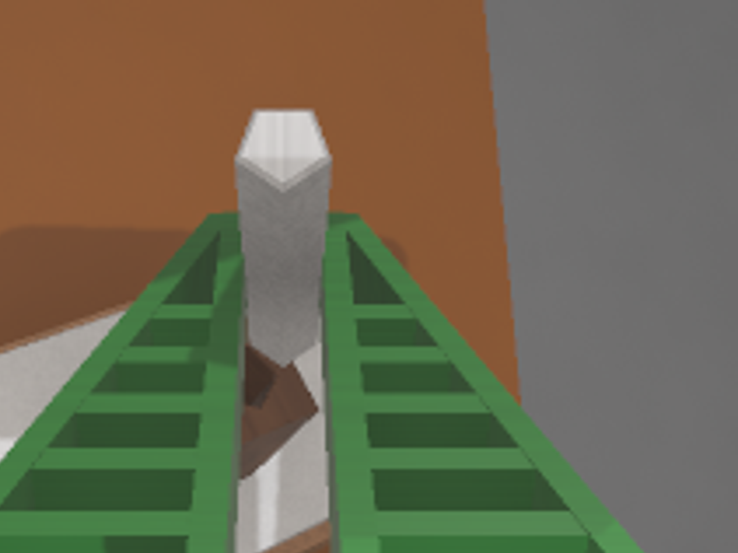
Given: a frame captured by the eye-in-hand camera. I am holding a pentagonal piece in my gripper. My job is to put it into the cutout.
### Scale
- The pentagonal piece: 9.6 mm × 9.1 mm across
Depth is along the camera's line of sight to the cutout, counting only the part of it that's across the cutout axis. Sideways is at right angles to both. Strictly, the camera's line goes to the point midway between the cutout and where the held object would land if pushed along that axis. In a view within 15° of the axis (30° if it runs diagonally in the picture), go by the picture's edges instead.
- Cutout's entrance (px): (244, 376)
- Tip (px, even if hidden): (283, 335)
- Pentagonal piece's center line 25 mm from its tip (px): (283, 269)
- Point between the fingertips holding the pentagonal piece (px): (283, 252)
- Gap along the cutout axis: 9 mm
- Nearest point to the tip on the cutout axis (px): (265, 351)
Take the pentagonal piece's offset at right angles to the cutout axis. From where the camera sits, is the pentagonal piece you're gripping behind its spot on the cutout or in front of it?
Behind
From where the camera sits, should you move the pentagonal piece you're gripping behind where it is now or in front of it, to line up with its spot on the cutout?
In front
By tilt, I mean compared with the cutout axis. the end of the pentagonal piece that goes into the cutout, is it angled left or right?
right
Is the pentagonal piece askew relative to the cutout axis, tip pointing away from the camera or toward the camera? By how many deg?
18° away
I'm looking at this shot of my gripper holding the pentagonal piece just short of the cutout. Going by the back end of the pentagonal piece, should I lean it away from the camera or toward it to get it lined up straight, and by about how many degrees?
Away from the camera, 18°
